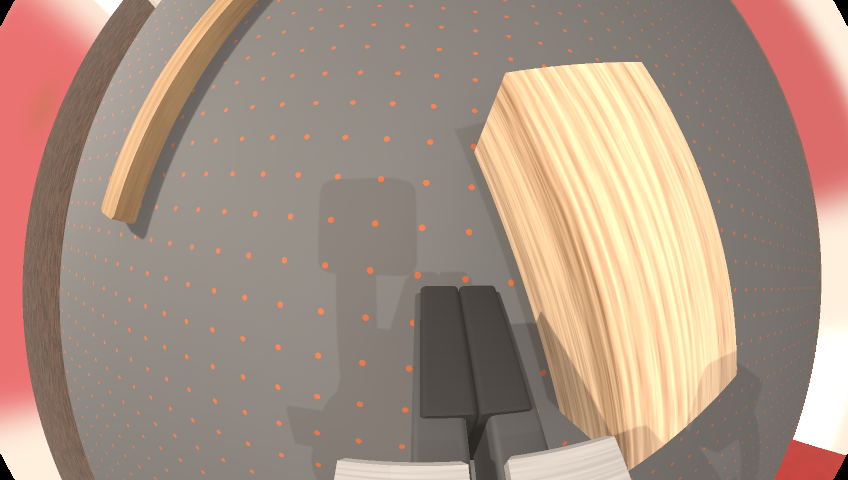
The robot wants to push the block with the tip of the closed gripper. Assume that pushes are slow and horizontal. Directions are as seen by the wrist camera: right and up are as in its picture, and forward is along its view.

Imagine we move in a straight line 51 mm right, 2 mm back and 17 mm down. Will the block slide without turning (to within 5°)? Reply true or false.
false

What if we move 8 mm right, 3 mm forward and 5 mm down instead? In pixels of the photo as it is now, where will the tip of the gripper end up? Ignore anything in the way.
(478, 333)
